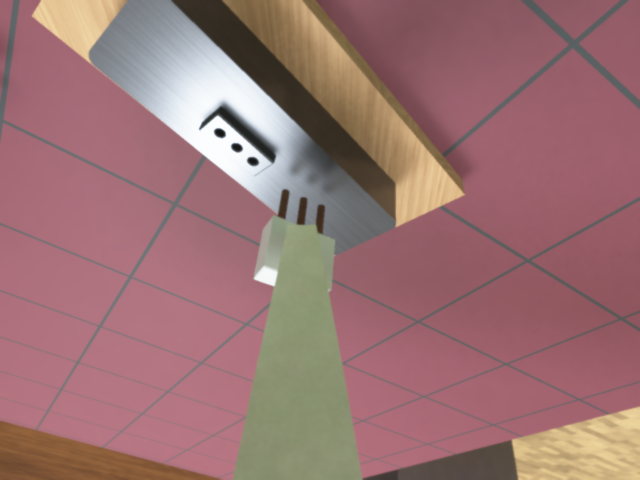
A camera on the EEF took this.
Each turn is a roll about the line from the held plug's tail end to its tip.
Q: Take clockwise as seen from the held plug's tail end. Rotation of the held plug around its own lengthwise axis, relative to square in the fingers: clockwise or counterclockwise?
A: clockwise
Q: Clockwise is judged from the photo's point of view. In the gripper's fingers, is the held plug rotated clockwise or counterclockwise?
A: clockwise
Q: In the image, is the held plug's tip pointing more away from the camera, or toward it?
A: away
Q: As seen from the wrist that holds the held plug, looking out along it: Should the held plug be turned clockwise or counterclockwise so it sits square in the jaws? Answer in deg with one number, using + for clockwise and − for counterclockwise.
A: -29
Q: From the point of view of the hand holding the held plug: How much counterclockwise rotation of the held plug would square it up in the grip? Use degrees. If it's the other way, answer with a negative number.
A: 29
